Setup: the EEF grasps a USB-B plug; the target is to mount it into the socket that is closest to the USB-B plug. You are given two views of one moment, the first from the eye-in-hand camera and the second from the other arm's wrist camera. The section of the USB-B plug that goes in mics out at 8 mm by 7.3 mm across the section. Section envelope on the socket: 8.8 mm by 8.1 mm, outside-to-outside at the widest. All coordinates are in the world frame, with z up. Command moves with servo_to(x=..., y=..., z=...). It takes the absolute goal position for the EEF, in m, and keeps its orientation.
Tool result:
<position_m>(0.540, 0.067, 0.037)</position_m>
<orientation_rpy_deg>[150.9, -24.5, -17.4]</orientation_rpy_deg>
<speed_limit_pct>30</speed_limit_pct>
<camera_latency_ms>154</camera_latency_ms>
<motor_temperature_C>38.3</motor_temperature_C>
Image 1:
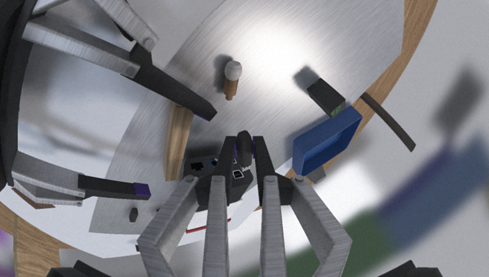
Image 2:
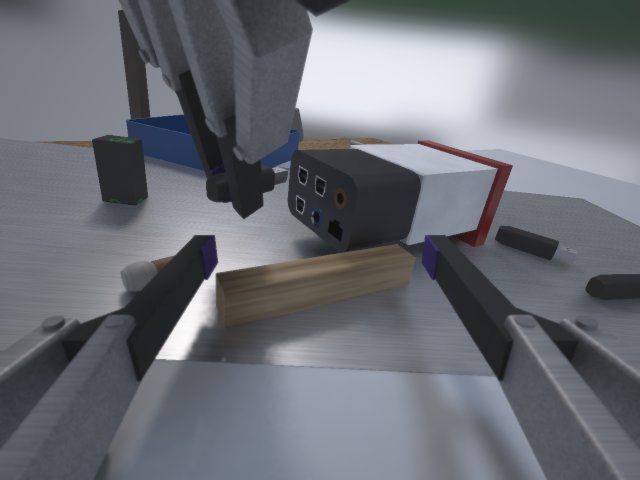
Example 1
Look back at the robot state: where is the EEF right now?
(0.540, 0.067, 0.037)
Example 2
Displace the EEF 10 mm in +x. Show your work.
Now at (0.540, 0.067, 0.037)
Move by (0.010, 0.000, 0.000)
x: 0.540 + 0.010 = 0.550
y: 0.067 + 0.000 = 0.067
z: 0.037 + 0.000 = 0.037
Answer: servo_to(x=0.550, y=0.067, z=0.037)
